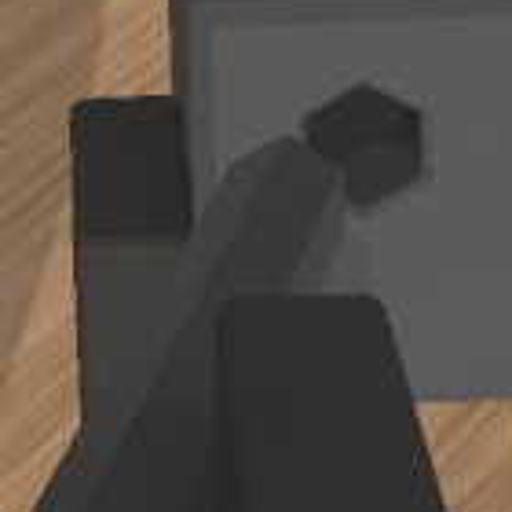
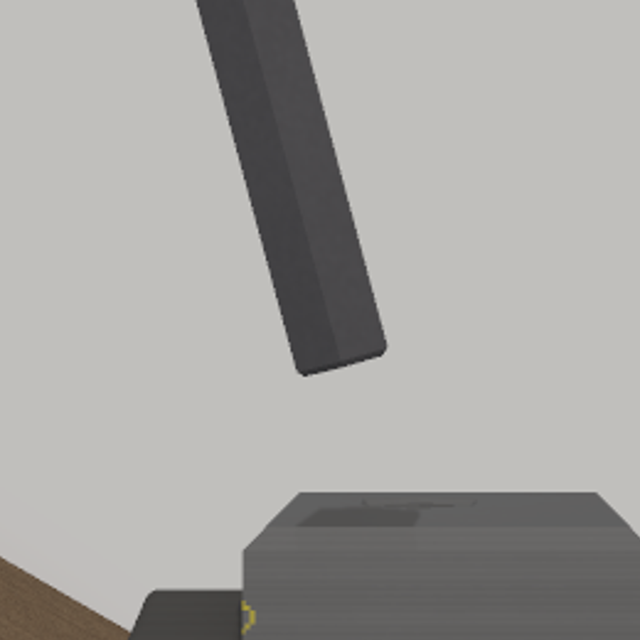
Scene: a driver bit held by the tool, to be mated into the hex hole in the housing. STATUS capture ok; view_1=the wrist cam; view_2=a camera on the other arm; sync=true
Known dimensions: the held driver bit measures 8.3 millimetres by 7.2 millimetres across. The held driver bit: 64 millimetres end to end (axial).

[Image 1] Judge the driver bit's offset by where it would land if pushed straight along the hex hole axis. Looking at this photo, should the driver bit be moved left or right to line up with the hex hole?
It should be moved right.

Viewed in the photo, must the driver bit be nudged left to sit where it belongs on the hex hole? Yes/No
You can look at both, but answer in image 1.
No

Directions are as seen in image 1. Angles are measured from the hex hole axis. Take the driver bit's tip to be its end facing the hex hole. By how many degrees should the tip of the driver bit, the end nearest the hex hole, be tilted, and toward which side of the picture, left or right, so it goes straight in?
15° to the left

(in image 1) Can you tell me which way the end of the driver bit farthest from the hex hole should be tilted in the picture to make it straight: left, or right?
Right

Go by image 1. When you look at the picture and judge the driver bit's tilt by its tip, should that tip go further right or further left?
The tip should go further left.

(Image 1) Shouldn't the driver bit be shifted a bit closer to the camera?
No
